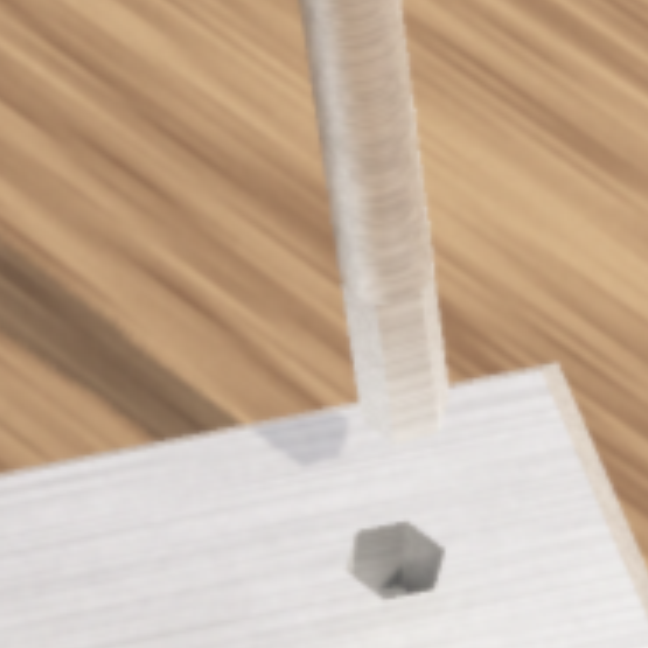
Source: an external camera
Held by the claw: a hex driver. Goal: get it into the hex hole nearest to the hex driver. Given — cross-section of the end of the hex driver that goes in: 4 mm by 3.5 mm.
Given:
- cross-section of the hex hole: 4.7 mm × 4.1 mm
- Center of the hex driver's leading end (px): (406, 412)
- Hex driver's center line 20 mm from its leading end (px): (364, 110)
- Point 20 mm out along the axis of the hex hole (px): (428, 263)
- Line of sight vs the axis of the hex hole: 38°
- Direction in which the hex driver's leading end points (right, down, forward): [0.07, 0.58, 0.81]
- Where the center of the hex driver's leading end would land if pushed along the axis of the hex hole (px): (395, 515)
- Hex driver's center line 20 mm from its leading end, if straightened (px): (440, 98)
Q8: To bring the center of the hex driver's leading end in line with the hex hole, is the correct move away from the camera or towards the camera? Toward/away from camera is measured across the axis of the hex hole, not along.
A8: Towards
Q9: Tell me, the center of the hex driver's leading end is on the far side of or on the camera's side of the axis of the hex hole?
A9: Far side
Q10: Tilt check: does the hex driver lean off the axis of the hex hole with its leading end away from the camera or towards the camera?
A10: Away
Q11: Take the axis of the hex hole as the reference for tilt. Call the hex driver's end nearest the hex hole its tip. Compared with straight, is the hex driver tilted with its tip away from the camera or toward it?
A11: It's tilted with its tip away from the camera.
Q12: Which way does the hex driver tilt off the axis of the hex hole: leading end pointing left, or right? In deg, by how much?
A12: Right, 9°
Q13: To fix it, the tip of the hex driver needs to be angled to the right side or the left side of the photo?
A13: It needs to be angled to the left side.
